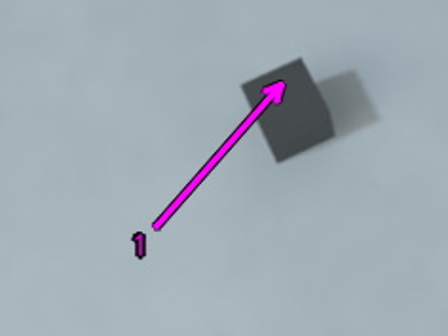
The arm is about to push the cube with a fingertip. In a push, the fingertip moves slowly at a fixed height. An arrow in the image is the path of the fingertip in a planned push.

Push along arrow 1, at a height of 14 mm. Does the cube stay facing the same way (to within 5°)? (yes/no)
no
